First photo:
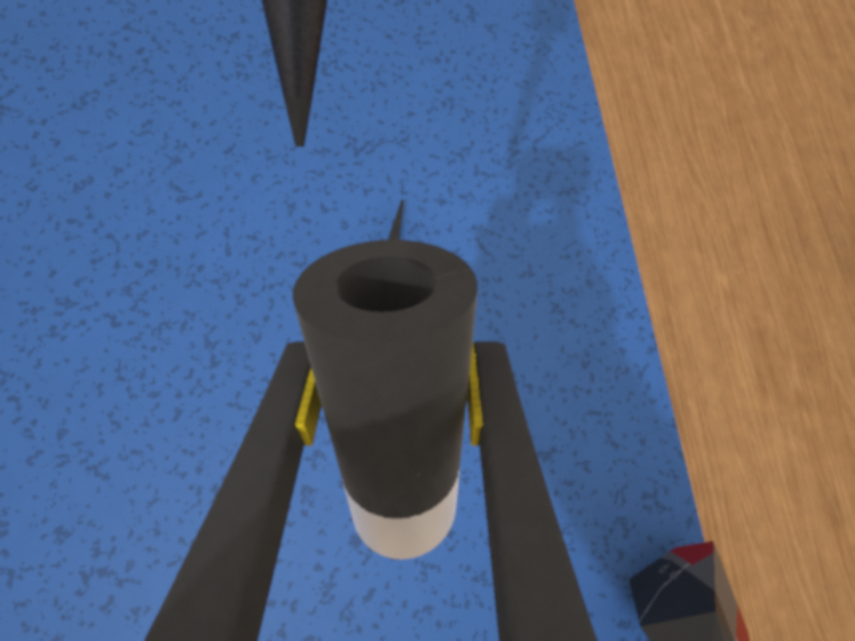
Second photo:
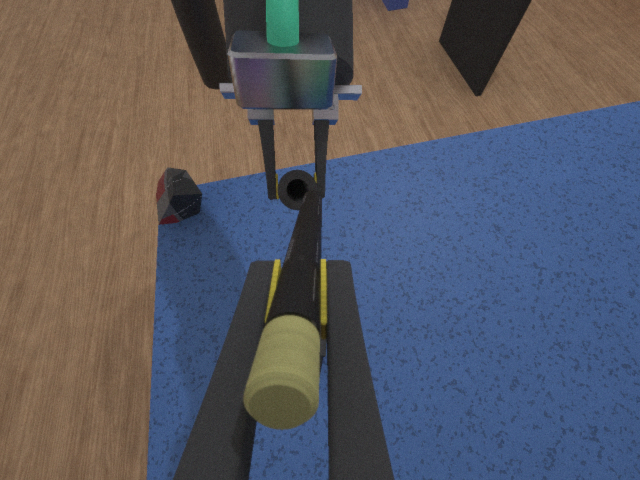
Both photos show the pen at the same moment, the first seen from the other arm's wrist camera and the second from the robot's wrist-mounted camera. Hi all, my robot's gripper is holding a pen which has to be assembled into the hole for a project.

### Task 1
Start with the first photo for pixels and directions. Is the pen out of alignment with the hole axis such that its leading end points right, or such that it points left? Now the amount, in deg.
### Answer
left, 9°
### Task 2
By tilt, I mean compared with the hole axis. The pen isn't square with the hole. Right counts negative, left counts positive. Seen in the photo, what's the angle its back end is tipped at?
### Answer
-9°
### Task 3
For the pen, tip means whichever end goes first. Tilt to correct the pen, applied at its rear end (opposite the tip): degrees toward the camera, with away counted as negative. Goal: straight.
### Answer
6°
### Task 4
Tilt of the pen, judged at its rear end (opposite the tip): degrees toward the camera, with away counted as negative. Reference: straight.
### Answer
-6°
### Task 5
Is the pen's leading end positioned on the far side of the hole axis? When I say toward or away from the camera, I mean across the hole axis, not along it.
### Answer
yes
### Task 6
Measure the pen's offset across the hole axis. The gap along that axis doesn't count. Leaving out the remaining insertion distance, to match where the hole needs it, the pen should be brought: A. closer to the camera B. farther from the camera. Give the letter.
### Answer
A
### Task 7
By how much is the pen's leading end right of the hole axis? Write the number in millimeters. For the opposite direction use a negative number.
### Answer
-8.3
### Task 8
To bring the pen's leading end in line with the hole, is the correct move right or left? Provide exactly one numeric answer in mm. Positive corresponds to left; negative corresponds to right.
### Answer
-8.3
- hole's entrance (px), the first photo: (386, 281)
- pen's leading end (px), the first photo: (299, 146)
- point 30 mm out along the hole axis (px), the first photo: (364, 6)
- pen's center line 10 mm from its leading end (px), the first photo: (295, 37)
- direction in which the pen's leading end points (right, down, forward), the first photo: [-0.13, 0.85, 0.51]
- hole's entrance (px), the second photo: (297, 190)
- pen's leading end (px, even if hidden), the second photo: (313, 192)
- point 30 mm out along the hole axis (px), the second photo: (299, 193)
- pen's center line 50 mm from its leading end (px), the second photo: (310, 216)
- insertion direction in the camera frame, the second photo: [-0.12, -0.22, 0.97]
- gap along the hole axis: 17.8 mm
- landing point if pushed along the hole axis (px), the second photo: (311, 190)
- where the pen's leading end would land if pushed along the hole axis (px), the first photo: (326, 279)
